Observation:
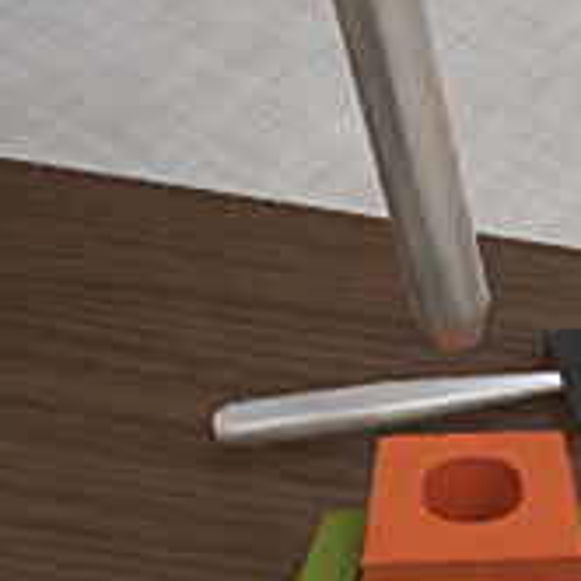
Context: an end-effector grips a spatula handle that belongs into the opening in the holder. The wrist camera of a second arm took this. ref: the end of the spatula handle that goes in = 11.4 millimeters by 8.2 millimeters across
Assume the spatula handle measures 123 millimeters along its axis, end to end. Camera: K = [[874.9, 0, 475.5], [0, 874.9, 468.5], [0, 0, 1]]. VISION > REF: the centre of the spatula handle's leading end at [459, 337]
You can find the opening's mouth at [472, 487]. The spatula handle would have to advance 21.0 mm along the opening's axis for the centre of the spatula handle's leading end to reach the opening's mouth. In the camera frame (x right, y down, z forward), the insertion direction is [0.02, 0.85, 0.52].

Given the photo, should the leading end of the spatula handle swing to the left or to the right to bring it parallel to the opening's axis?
Left

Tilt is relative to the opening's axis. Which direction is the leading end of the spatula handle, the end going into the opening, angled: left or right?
right
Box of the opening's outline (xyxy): [421, 456, 523, 523]
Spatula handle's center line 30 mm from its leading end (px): [393, 56]
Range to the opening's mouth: 11.2 cm
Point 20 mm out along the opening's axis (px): [467, 342]
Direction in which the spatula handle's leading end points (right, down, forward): [0.20, 0.83, 0.52]
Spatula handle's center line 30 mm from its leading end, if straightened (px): [449, 49]
